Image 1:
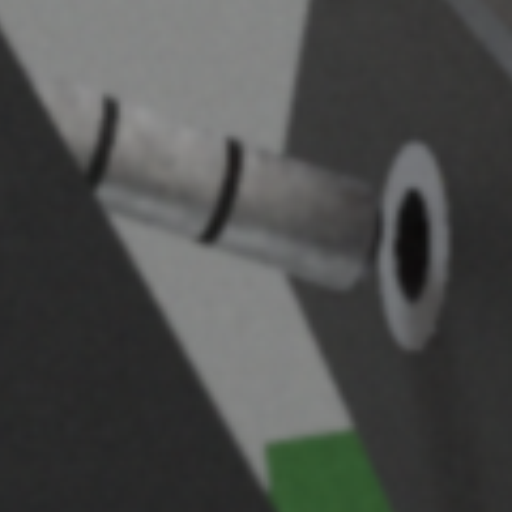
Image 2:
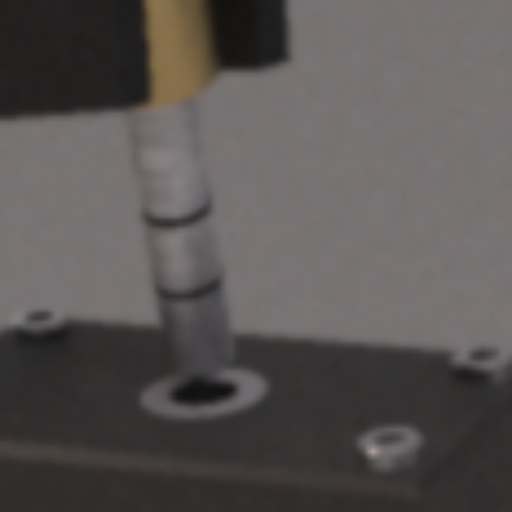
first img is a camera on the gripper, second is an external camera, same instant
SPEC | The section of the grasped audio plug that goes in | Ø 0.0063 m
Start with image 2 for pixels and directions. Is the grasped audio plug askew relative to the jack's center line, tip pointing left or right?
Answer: Right
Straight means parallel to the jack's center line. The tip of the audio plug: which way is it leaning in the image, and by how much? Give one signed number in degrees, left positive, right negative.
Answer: -3.1°
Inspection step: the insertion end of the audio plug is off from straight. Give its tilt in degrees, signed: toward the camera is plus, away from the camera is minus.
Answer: -12.1°
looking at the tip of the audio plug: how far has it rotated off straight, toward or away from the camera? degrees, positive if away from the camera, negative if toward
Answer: +12.1°
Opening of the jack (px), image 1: (412, 245)
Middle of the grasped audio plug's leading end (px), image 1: (368, 242)
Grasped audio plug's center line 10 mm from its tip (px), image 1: (205, 186)
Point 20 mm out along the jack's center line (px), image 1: (71, 208)
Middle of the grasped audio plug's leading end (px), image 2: (202, 366)
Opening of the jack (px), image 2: (203, 393)
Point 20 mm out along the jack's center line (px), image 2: (182, 180)
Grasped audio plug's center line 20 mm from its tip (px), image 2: (171, 174)
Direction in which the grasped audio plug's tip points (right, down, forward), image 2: [0.16, 0.69, 0.71]
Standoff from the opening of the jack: 3 mm
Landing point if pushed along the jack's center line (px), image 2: (204, 392)
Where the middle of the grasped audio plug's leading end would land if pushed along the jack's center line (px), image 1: (412, 246)
